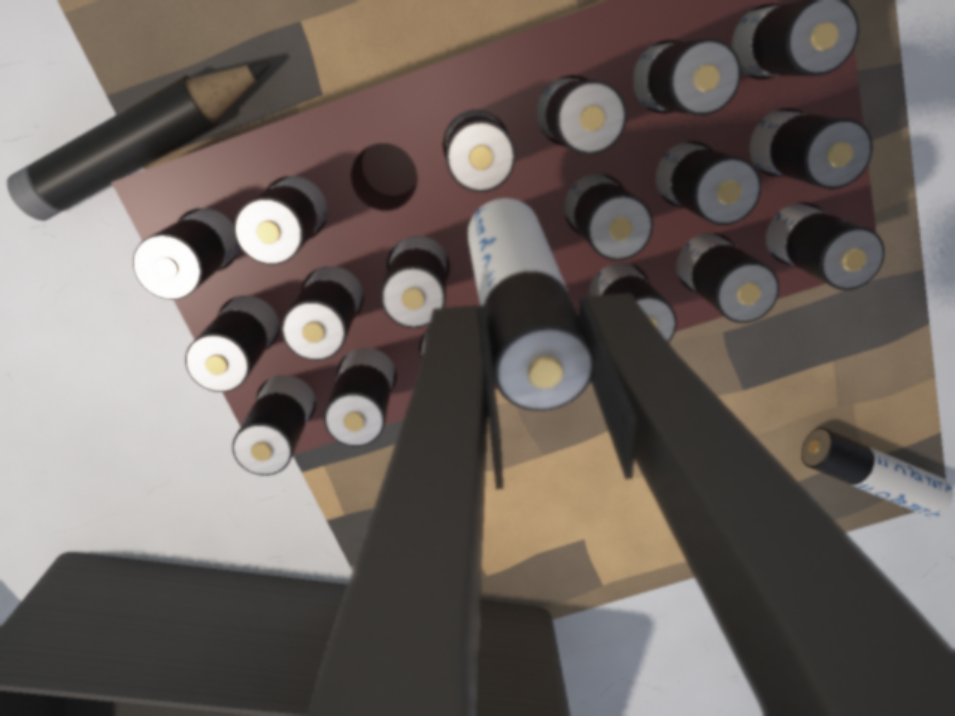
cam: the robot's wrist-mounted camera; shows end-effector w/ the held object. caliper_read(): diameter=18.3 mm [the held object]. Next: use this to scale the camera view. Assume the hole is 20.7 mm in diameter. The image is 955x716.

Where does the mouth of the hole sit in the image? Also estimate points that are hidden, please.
[384, 177]
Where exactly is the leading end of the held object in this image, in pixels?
[503, 232]
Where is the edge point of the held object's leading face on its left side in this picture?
[468, 233]
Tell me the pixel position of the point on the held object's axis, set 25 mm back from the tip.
[516, 274]
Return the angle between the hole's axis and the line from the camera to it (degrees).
9.2
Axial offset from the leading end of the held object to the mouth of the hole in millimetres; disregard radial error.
Can't tell exactly when looking along the axis: probably 36 to 59 mm. A side view would settle it.
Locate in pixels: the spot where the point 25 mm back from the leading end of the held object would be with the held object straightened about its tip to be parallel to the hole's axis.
[511, 256]
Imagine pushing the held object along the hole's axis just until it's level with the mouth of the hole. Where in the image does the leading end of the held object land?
[493, 202]
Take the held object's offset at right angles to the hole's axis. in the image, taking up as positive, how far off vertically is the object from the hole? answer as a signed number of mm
-8 mm
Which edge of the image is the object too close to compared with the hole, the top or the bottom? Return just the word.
bottom
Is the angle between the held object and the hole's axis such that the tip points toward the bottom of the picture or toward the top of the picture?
up
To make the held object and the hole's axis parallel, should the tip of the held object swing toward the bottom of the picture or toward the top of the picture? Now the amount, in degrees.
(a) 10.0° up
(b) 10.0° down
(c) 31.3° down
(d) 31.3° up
b
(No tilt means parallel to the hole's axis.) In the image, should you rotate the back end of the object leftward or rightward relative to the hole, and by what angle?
Leftward, 2.6°
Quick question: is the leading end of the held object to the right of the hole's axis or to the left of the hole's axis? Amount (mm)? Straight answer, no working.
34 mm right
